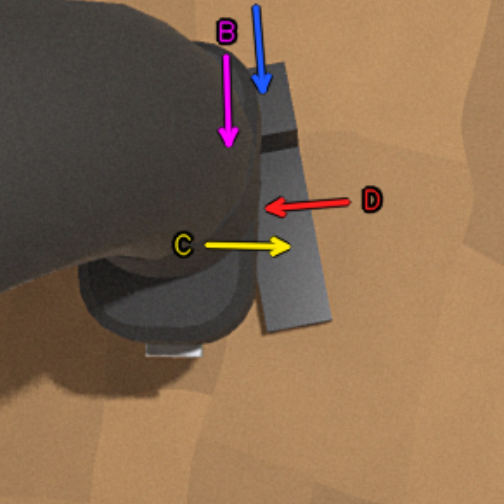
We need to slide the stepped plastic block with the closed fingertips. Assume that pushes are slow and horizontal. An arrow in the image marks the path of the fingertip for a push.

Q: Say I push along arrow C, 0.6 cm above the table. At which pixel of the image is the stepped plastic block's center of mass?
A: [270, 170]

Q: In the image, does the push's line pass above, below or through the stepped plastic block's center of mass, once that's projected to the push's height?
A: Below it

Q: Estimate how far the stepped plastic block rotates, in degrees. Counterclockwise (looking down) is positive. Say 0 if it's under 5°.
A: 22
